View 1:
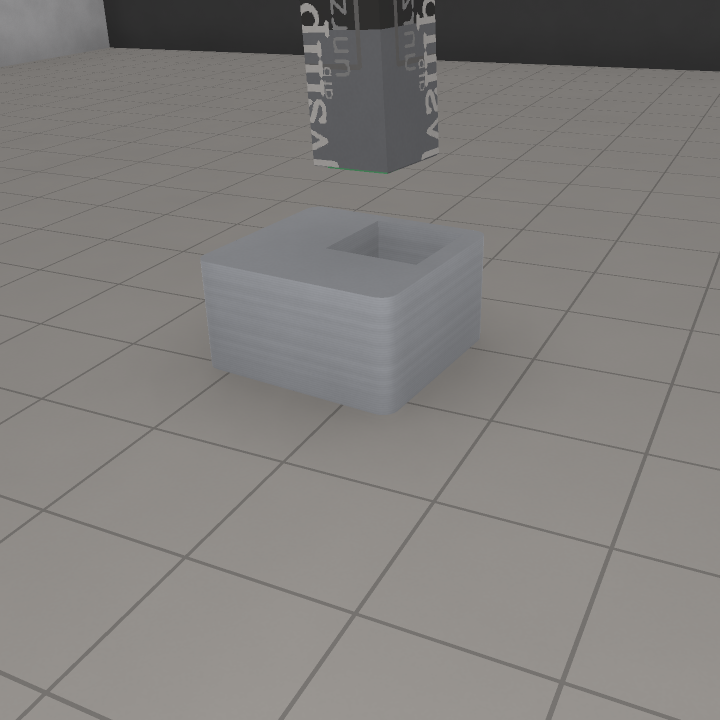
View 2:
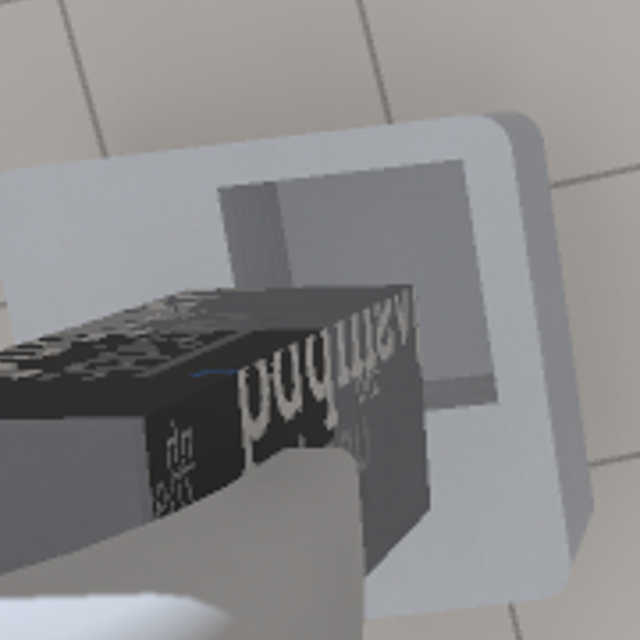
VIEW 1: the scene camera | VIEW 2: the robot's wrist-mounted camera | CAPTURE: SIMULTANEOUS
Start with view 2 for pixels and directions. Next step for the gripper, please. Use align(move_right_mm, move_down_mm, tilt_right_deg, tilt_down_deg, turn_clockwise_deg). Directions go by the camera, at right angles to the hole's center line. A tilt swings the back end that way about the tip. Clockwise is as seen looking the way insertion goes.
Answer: align(0.1, -8.4, 3, 0, -5)
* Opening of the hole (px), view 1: [395, 241]
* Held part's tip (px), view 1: [377, 161]
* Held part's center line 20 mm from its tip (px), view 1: [372, 86]
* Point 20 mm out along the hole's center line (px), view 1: [395, 174]
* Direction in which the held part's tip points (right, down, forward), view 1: [0.07, 0.91, 0.42]
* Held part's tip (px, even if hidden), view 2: [312, 399]
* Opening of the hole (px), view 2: [359, 296]
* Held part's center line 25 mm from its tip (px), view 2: [238, 444]
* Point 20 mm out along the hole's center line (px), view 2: [321, 316]
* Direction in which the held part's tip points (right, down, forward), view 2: [0.05, -0.22, 0.98]
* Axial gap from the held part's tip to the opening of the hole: 25.7 mm
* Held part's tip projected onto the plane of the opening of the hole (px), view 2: [362, 364]
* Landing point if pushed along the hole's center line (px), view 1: [378, 248]
